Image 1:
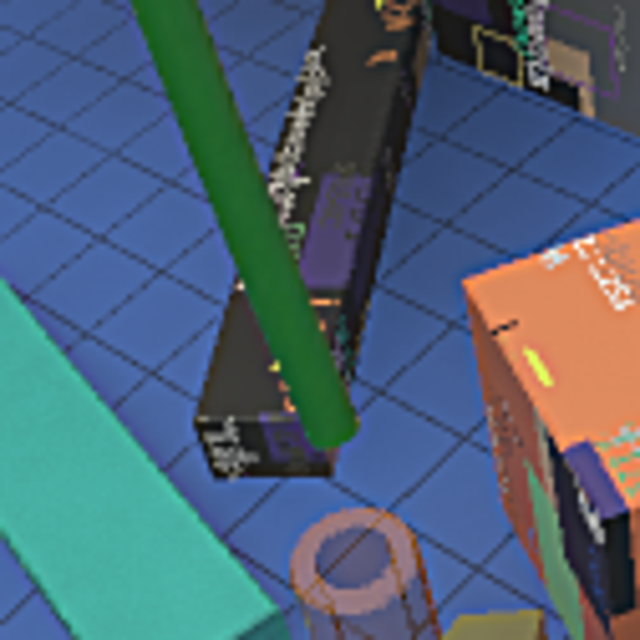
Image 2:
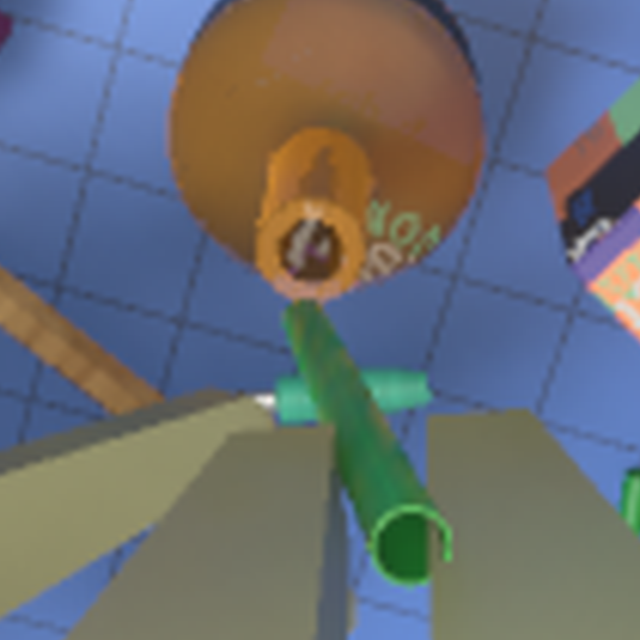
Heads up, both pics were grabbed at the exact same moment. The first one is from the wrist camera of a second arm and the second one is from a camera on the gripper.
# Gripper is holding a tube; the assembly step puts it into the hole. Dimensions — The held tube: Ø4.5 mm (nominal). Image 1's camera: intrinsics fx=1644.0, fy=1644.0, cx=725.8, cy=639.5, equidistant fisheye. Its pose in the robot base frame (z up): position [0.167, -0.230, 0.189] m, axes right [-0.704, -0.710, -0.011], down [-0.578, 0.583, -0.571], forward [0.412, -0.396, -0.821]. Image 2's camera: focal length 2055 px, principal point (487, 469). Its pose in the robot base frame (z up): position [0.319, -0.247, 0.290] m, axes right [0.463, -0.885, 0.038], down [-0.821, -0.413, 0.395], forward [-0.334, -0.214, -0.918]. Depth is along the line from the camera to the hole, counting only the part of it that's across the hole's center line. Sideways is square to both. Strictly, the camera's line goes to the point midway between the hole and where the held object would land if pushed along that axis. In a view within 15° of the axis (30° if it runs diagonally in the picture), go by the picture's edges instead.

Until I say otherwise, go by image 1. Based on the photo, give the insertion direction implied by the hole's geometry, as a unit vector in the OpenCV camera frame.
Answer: [0.01, 0.57, 0.82]
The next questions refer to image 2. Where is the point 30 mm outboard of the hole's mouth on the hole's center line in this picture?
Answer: (297, 344)
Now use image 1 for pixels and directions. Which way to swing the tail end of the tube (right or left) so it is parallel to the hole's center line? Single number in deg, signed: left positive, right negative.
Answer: -5
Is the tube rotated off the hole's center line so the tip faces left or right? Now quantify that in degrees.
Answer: Right, 5°
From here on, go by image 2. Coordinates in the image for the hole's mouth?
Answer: (310, 251)
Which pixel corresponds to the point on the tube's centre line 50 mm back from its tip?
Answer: (342, 399)
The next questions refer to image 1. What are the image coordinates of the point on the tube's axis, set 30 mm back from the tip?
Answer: (206, 112)
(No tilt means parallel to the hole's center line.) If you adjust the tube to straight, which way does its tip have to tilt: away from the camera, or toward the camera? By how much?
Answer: Away from the camera, 12 degrees
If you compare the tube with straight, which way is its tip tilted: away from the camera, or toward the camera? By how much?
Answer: Toward the camera, 12 degrees
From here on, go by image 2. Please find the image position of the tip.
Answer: (304, 320)
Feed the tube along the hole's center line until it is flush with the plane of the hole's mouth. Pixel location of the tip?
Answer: (311, 268)
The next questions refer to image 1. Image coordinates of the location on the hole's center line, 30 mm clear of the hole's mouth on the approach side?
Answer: (281, 317)
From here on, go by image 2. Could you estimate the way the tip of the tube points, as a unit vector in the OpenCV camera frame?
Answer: [-0.14, -0.19, 0.97]
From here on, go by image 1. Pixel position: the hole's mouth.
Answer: (353, 557)
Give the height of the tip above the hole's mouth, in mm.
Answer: 17 mm
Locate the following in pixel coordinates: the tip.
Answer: (334, 431)
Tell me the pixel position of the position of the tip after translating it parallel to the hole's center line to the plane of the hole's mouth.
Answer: (372, 561)
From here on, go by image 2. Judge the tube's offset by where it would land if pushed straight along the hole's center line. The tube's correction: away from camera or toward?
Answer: Toward the camera.
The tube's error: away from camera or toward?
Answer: Away from the camera.
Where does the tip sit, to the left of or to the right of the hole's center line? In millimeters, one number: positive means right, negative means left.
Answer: 0
